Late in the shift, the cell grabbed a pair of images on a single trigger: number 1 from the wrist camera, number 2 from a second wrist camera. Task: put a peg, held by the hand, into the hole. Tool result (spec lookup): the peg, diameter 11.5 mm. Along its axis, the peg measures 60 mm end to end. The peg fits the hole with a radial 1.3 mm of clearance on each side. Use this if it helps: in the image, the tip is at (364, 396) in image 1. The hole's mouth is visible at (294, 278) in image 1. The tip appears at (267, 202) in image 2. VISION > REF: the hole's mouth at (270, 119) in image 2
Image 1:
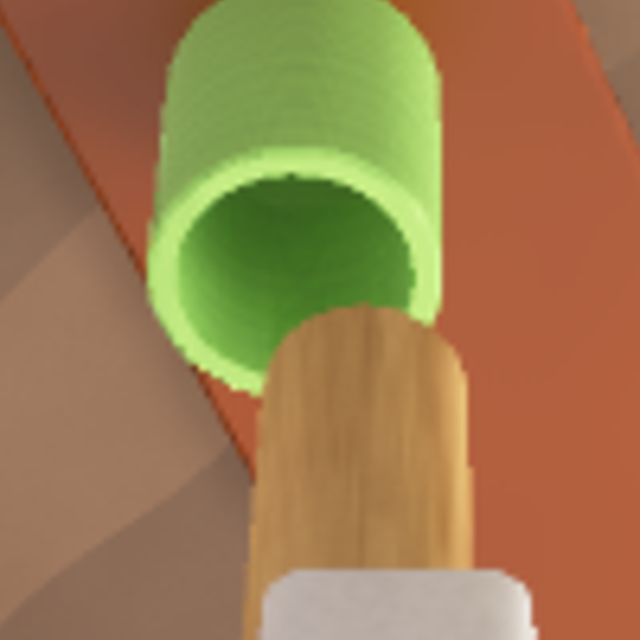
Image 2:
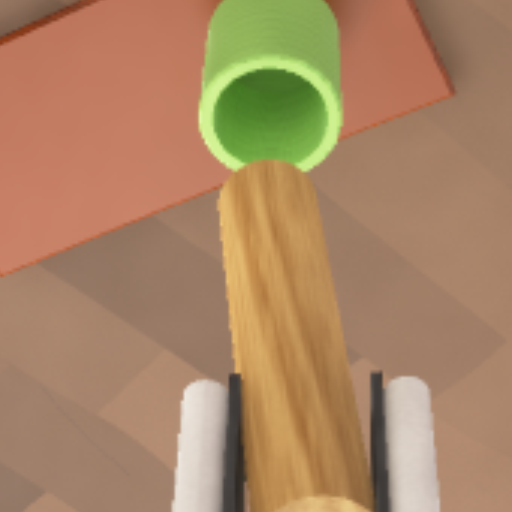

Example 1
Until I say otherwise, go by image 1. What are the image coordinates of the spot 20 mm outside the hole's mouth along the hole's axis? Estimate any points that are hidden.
(286, 468)
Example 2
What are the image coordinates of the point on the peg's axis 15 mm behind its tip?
(360, 528)
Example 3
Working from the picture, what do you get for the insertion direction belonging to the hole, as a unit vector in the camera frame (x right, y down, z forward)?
[0.00, -0.63, 0.77]
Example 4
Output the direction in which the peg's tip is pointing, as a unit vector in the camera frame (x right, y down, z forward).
[0.01, -0.56, 0.83]
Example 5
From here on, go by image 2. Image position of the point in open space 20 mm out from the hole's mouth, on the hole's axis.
(267, 204)
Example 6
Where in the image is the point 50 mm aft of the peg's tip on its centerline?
(307, 475)
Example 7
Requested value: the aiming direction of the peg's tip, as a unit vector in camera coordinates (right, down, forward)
[-0.09, -0.62, 0.78]
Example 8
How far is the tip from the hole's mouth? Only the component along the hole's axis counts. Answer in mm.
12.5 mm
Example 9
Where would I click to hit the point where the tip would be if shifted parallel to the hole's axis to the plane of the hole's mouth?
(269, 149)
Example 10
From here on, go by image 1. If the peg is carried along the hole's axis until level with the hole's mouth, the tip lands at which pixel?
(366, 281)
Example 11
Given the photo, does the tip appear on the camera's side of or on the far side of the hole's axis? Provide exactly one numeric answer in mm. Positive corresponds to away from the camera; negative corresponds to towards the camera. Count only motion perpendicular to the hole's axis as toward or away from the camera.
0.1
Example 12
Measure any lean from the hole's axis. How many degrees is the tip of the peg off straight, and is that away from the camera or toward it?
5°, away from the camera
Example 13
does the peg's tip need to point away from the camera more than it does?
no
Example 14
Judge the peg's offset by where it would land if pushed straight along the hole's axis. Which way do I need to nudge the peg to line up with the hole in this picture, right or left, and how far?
Left, 4.2 mm
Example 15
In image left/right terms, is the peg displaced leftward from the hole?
No
